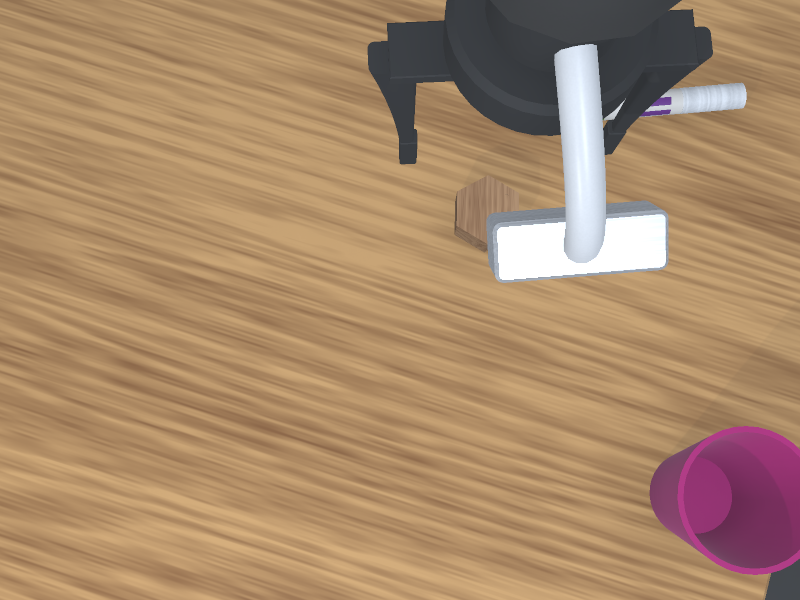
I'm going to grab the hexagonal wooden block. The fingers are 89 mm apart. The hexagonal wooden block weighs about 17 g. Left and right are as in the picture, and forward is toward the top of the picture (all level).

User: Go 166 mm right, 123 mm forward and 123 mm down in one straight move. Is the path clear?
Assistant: Yes.
